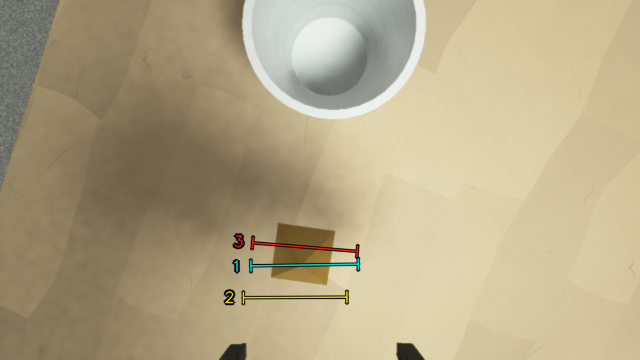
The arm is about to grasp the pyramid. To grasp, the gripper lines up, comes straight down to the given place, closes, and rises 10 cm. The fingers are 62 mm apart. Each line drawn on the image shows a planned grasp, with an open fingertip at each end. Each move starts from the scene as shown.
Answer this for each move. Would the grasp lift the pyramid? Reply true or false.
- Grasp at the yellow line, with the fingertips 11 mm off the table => false
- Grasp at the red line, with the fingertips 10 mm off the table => false
